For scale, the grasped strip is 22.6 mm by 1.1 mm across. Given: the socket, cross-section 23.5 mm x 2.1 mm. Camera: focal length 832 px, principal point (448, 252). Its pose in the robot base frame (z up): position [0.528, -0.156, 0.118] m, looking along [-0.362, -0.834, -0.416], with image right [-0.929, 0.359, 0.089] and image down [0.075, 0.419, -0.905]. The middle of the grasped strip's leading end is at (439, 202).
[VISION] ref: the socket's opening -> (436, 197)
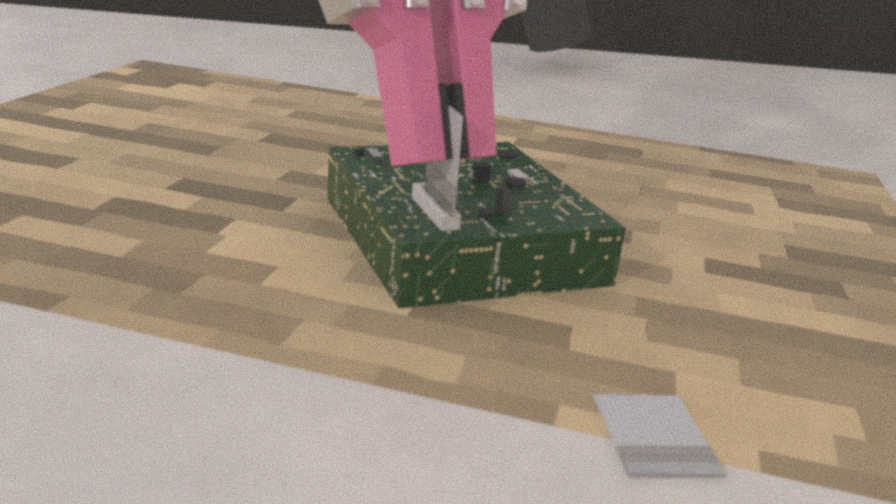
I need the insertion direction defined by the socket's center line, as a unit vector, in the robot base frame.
[0.00, 0.00, -1.00]
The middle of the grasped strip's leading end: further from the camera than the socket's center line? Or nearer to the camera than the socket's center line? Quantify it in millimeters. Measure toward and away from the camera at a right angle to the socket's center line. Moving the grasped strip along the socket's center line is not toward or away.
nearer, 5 mm
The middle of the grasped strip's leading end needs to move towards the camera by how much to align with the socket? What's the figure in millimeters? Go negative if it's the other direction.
-5
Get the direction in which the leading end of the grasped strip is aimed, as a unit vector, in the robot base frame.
[-0.03, -0.03, -1.00]
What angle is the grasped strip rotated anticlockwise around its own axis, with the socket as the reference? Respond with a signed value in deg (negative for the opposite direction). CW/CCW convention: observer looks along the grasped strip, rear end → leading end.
0
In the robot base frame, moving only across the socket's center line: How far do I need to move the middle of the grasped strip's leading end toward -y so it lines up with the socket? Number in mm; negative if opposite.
5
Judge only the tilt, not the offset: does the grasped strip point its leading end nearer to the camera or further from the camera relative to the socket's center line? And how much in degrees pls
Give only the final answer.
further, 2 deg
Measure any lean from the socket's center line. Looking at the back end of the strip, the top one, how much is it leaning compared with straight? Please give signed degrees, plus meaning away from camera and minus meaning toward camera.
-2°
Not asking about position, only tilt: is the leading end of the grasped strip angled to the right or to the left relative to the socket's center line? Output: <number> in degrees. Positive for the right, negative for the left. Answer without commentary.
1
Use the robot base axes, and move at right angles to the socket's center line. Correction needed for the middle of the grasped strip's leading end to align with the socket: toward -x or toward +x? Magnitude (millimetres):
-x, 1 mm
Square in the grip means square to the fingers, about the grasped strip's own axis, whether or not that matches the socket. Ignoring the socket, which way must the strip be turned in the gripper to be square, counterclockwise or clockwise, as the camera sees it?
It must be turned counterclockwise in the gripper.
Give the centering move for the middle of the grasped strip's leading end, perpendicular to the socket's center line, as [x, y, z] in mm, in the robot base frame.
[-0.8, -4.9, 0.0]
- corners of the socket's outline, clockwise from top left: (420, 184), (426, 184), (453, 212), (446, 212)
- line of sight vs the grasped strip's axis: 66 deg
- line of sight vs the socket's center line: 69 deg
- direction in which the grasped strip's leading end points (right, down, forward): [-0.07, 0.89, 0.45]
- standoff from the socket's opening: 1 mm
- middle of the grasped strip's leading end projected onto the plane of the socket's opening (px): (439, 203)
